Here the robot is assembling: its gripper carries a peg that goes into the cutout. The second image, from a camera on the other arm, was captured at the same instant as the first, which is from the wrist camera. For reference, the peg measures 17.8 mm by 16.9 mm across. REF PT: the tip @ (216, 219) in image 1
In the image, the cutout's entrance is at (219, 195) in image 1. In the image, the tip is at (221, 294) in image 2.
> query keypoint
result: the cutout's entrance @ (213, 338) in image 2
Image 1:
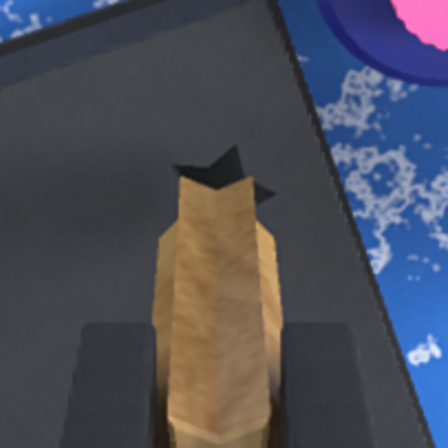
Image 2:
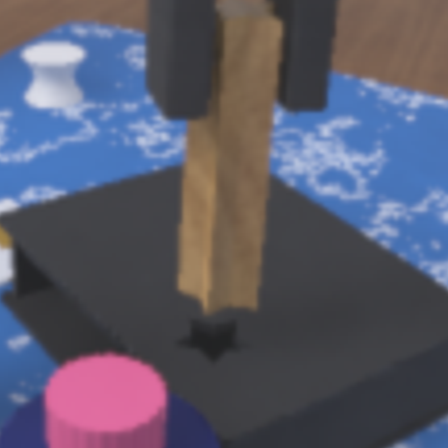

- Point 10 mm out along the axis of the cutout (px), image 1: (219, 221)
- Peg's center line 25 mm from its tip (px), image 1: (217, 298)
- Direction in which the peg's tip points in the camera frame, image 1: [-0.01, -0.26, 0.96]
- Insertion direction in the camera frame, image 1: [0.00, -0.26, 0.96]
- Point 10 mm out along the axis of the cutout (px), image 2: (215, 302)
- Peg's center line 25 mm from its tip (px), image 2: (228, 194)
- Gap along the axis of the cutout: 13.3 mm
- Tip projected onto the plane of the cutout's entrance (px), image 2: (217, 343)
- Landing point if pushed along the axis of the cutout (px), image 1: (216, 184)

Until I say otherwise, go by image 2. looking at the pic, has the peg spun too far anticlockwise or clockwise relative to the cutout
clockwise

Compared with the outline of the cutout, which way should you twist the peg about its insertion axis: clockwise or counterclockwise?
Twist it counterclockwise.

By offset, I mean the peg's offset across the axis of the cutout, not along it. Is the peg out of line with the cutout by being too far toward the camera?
Yes
